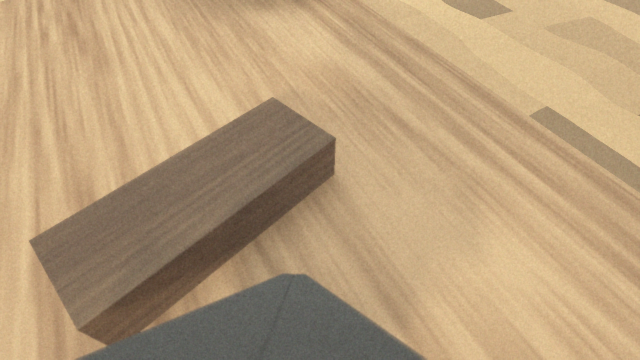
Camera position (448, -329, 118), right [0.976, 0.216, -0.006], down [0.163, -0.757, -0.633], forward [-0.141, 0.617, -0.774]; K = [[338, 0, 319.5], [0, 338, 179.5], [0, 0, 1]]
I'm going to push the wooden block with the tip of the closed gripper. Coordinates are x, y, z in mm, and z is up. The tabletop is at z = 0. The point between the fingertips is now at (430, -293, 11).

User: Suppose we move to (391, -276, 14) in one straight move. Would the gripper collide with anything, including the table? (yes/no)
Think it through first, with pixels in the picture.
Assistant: Path of the gripper's tip: (294, 298) to (200, 226)
Height above the table: 11 mm to 14 mm
After 26 mm, a finger hits the wooden block at (221, 228).
Answer: yes

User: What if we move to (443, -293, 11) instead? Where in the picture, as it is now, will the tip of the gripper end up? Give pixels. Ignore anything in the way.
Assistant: (332, 305)

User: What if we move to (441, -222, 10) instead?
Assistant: (358, 148)

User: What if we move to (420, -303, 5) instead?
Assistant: (256, 329)

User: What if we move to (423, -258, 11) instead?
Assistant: (300, 206)

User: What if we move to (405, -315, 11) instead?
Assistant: (190, 351)
